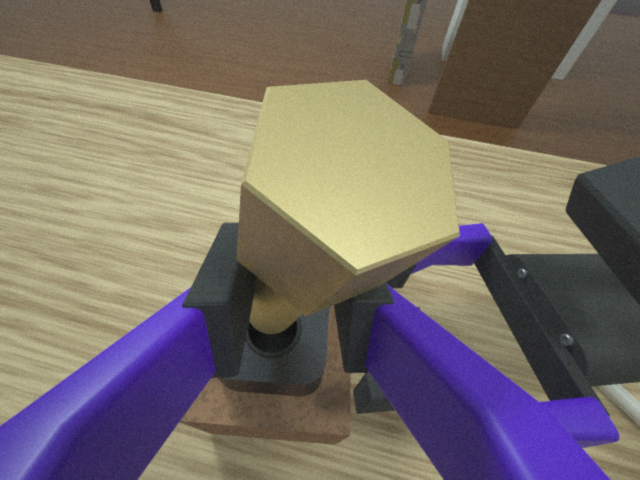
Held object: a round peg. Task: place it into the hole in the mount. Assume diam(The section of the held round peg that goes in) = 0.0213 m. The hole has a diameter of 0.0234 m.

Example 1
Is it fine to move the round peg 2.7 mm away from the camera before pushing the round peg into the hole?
Not yet. That move goes the wrong way. Swing the round peg's top 9° left and 15° away from the camera, pivoting on its tip. Move the round peg 2.7 mm towards the camera. Then slide it straight in.
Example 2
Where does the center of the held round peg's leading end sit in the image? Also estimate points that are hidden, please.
(271, 309)
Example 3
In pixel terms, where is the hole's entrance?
(272, 327)
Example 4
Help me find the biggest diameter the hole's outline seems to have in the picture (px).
50 px
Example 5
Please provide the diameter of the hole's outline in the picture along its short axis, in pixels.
46 px
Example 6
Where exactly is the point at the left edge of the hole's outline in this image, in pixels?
(248, 333)
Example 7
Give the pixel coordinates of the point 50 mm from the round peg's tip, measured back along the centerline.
(291, 275)
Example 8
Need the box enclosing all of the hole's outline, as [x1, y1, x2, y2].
[248, 304, 297, 352]
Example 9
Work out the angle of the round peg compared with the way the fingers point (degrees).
55°
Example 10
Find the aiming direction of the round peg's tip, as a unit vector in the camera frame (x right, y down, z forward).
[-0.26, 0.40, 0.88]
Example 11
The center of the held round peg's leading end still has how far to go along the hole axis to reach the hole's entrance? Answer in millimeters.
14.0 mm
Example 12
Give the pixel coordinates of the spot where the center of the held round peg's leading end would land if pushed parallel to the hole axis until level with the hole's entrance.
(273, 321)
